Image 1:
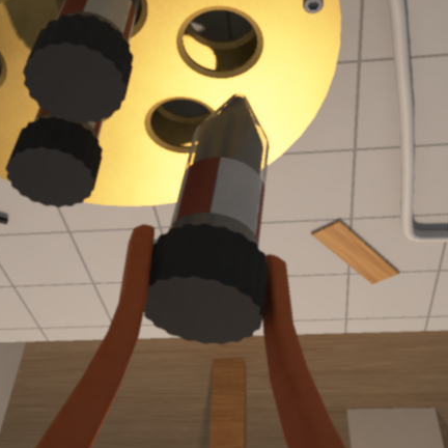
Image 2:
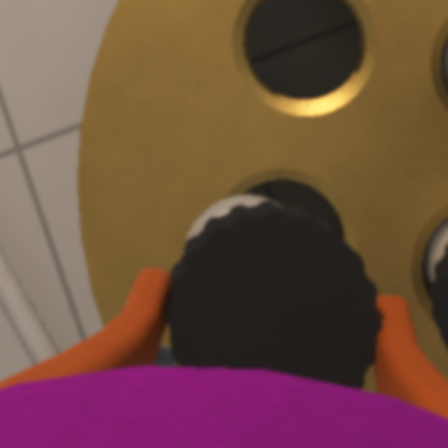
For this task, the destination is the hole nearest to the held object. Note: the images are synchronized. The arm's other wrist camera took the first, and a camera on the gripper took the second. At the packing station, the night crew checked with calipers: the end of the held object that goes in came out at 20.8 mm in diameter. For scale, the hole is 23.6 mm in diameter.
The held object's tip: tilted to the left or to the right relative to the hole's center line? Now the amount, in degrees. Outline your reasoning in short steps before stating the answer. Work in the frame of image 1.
Tip at [239, 100]
50 mm back along its center line: [213, 238]
If it were straight, that would be at [236, 240]
The difference has a component of 23.1 px to the left
At about 4.36 px/mm, that's 23.1 / 4.36 = 5.3 mm
Its tail end leans asin(5.3 / 50) = 6° that way, so its tip points to the right
Answer: 6° right
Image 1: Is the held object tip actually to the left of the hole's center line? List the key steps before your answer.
Tip at [239, 100], hole at [220, 44]
Gap along the axis ≈ 22.2 mm
Pushed straight in, it lands at [239, 55]
Its miss has a component of 20.1 px to the right
Scale that way ≈ 3.16 px/mm
Offset = 20.1 / 3.16 = 6.4 mm
Answer: no
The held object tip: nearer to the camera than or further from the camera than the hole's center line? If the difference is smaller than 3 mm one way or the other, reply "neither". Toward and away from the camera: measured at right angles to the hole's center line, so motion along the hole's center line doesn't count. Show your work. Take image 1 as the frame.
Tip at [239, 100], hole at [220, 44]
Gap along the axis ≈ 22.2 mm
Pushed straight in, it lands at [239, 55]
Its miss has a component of 10.5 px further from the camera
Scale that way ≈ 2.61 px/mm
Offset = 10.5 / 2.61 = 4.0 mm
Answer: further
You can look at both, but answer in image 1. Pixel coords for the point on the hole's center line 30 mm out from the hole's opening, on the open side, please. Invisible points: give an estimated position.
[216, 106]
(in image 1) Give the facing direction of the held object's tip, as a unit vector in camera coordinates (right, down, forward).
[0.14, -0.67, 0.73]
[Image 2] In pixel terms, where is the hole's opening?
[283, 243]
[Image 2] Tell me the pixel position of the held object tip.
[240, 247]
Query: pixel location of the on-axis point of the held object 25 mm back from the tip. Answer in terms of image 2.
[250, 268]
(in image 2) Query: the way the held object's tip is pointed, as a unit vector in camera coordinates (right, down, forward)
[-0.01, 0.15, 0.99]
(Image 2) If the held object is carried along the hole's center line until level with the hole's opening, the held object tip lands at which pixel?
[245, 229]
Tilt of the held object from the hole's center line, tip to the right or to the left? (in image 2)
left
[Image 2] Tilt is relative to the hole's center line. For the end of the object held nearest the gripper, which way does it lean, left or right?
right
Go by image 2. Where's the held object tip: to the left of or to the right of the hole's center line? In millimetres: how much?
7.1 mm left
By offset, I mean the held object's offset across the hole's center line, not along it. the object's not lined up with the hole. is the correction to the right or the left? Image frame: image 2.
to the right
